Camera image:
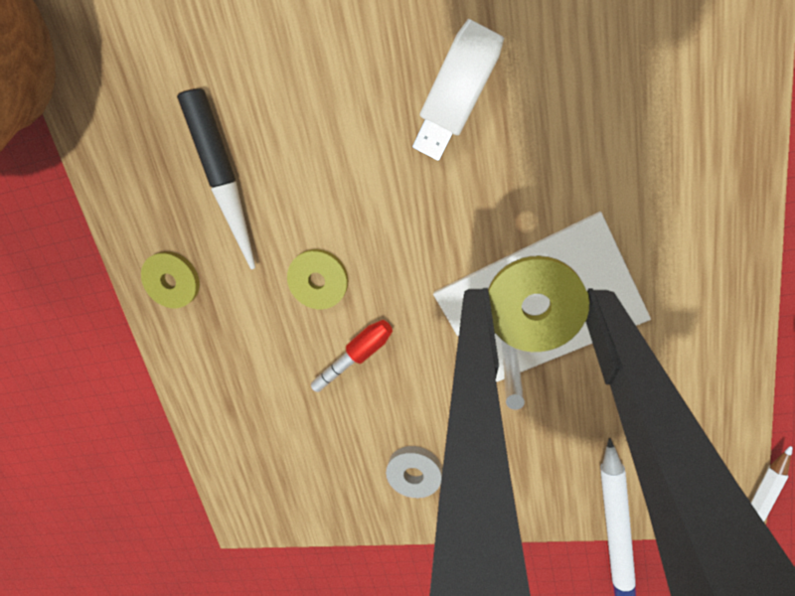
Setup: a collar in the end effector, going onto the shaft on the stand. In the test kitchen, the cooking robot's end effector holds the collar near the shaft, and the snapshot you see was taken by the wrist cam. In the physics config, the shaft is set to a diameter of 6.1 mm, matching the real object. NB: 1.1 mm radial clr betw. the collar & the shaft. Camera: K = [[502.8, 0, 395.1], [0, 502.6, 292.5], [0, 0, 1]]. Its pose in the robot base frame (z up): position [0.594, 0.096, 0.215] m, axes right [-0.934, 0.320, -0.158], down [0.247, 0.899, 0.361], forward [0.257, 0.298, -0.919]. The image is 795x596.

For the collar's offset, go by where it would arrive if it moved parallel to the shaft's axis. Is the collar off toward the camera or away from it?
toward

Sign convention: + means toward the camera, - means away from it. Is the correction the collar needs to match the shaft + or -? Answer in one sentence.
The correction is -.

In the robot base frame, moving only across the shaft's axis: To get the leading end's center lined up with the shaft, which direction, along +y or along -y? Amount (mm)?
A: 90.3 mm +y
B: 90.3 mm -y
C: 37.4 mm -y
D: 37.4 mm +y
D

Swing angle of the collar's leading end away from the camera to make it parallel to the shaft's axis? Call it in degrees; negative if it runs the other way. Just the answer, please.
-1

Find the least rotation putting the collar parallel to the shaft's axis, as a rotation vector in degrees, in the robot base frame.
[-1, 0, 0]

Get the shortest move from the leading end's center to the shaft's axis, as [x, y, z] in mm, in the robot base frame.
[14.8, 37.4, 0.0]

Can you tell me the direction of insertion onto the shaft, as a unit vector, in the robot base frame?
[0.00, 0.00, -1.00]
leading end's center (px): (535, 301)
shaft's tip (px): (515, 402)
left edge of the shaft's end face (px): (506, 403)
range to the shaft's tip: 17.9 cm
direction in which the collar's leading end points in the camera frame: [0.16, -0.35, 0.92]
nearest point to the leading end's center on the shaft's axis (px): (516, 415)
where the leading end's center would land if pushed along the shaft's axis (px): (532, 292)
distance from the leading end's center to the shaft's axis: 40.2 mm
